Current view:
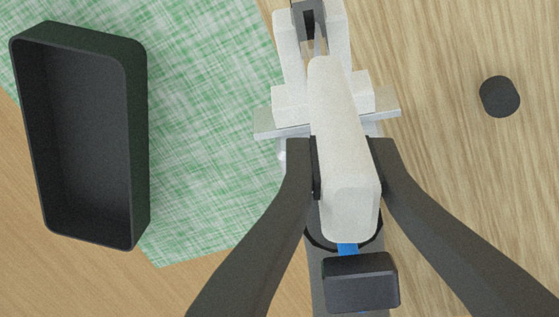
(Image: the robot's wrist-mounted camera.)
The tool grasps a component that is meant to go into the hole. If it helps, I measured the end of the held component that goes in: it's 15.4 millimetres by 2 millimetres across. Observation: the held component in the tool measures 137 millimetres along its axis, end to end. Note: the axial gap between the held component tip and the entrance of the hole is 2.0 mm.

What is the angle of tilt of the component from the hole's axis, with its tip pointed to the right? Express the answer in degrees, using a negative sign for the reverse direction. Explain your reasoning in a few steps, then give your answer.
Tip at (315, 36)
50 mm back along its center line: (323, 74)
If it were straight, that would be at (323, 74)
The difference has a component of 0.0 px to the left
At about 2.65 px/mm, that's 0.0 / 2.65 = 0.0 mm
Its tail end leans asin(0.0 / 50) = 0° that way
Answer: 0

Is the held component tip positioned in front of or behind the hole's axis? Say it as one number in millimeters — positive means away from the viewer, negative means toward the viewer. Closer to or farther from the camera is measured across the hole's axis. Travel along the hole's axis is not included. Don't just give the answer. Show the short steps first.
Tip at (315, 36), hole at (311, 29)
Gap along the axis ≈ 2.0 mm
Pushed straight in, it lands at (315, 35)
Its miss has a component of 6.8 px away from the viewer
Scale that way ≈ 2.09 px/mm
Offset = 6.8 / 2.09 = 3.3 mm
Answer: 3.3

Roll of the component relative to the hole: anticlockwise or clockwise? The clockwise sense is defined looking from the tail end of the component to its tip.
clockwise

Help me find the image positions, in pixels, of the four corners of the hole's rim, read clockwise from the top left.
(302, 11), (313, 8), (319, 47), (308, 49)

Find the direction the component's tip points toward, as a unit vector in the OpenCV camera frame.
[0.00, -0.51, 0.86]

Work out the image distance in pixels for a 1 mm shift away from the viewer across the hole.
2.1

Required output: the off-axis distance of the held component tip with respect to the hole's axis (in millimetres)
3.5
